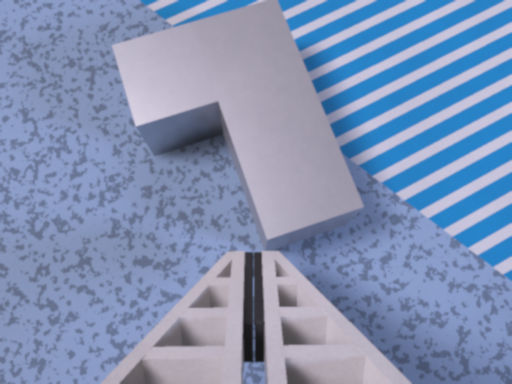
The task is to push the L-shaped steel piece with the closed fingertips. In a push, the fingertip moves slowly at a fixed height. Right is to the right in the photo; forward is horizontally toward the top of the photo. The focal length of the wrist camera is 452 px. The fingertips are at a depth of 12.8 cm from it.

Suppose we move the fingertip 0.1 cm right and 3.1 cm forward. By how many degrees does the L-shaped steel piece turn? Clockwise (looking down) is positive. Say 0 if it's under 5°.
-7
